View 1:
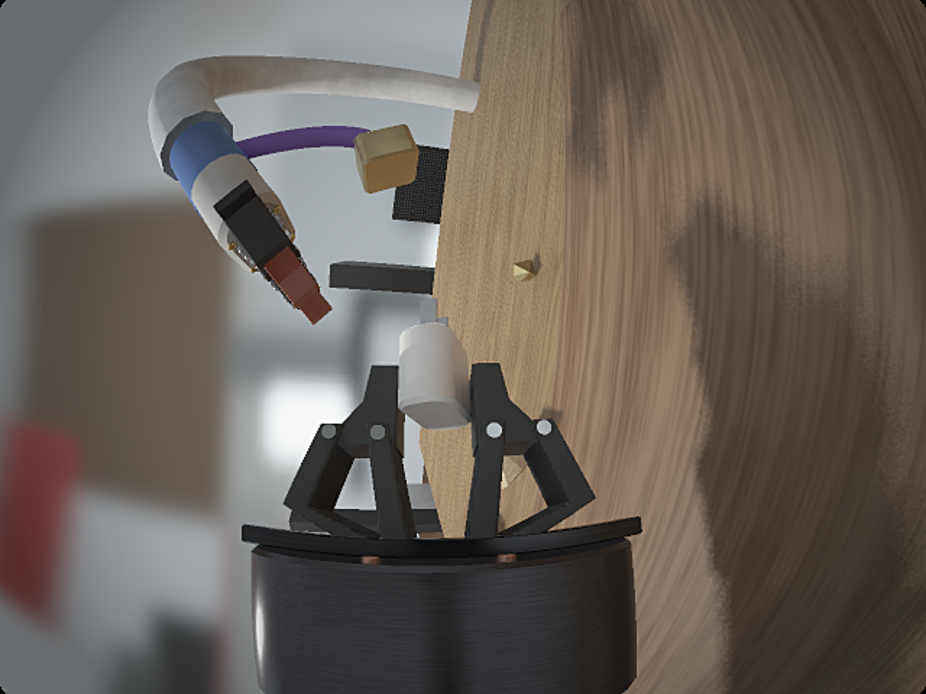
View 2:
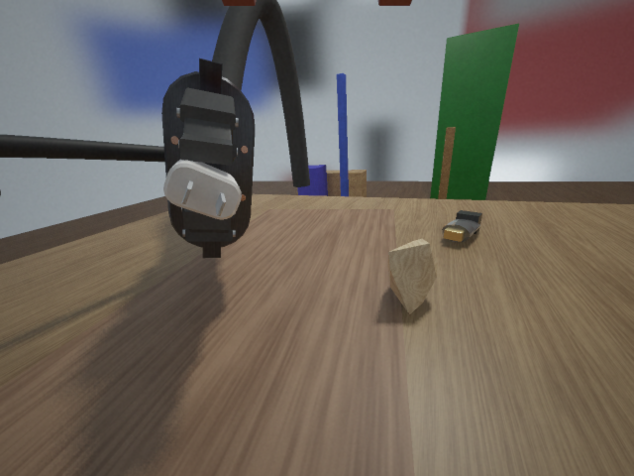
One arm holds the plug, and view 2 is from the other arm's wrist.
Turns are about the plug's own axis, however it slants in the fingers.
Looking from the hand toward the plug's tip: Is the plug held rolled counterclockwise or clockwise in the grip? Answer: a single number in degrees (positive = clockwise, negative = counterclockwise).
-19.3

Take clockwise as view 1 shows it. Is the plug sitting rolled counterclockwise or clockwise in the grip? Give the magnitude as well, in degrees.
Counterclockwise, 19.3°

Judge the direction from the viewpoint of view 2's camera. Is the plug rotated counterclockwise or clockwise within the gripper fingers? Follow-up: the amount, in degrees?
Clockwise, 19.3°
